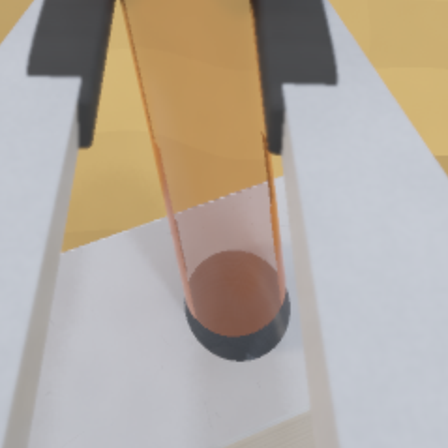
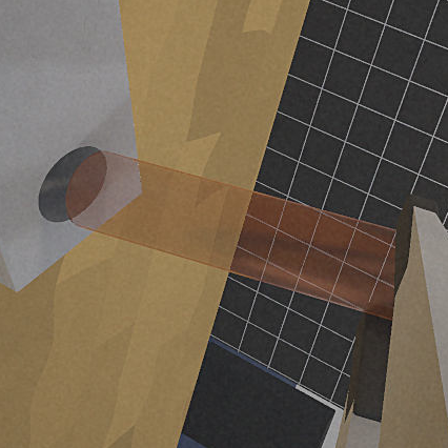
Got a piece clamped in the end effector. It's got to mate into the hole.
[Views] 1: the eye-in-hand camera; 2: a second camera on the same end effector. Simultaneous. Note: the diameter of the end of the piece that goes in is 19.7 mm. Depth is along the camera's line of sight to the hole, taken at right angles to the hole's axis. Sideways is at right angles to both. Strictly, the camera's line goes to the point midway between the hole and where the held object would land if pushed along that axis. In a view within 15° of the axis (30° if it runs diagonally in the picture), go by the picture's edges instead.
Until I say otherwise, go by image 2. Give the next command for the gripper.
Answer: Swing the piece's back end 10° toward the bottom of the picture, pivoting on its tip. Shift the piece 1 mm toward the bottom of the picture and 1 mm to the near side. Then slide it straight in.
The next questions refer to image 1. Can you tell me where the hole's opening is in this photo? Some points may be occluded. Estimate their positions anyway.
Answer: (237, 303)
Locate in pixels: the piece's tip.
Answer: (235, 286)
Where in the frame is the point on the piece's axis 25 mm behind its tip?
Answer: (221, 206)
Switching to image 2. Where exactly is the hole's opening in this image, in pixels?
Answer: (74, 184)
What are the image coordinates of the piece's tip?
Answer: (92, 188)
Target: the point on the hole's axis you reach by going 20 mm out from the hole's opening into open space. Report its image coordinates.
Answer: (139, 218)
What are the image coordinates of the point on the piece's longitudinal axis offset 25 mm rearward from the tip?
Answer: (182, 214)
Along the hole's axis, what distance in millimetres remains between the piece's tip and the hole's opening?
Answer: 4 mm
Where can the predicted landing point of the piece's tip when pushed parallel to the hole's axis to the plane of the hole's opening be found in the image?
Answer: (78, 181)
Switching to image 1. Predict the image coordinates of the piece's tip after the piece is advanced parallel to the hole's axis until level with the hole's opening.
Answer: (234, 297)
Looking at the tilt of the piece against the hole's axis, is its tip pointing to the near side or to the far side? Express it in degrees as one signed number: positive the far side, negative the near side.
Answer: -4
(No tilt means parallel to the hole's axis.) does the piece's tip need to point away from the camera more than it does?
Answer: yes
